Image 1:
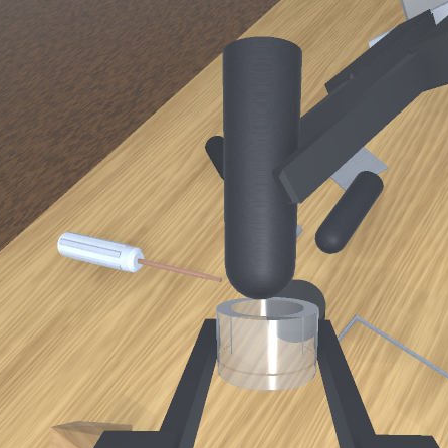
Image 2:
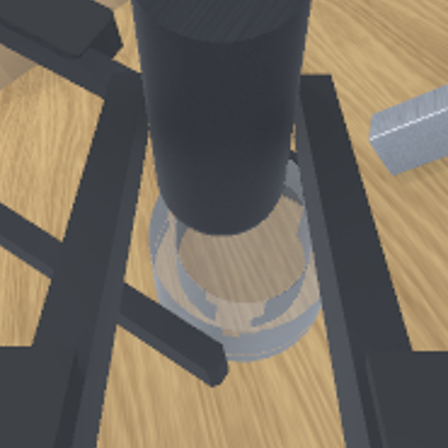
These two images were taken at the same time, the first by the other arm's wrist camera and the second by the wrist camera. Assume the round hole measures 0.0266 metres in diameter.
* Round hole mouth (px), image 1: (267, 307)
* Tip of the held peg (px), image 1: (259, 298)
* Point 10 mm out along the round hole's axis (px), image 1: (267, 279)
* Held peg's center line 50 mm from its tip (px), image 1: (261, 140)
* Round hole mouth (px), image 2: (243, 233)
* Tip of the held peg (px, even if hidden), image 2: (220, 195)
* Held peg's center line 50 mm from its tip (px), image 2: (220, 59)
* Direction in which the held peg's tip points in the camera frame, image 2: [0.03, 0.56, 0.83]
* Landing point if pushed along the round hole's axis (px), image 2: (220, 204)
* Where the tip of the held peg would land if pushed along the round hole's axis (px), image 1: (259, 311)

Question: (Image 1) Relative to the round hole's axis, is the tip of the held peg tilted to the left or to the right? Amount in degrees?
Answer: 0°

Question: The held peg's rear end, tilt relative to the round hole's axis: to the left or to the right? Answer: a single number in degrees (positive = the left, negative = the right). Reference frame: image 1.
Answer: 0

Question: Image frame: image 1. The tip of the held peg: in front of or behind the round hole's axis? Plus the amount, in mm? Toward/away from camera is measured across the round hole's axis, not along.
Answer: In front, 7 mm

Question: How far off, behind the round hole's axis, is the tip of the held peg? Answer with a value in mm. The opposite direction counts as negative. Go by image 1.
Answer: -7

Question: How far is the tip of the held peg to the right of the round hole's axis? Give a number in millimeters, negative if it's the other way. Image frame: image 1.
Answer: -3

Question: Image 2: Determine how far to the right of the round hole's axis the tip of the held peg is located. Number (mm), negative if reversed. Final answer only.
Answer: -5

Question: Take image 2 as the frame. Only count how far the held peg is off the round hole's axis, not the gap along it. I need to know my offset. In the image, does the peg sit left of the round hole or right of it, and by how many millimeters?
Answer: Left of it, 5 mm

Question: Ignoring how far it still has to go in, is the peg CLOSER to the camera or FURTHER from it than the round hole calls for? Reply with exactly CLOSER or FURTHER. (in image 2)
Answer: FURTHER
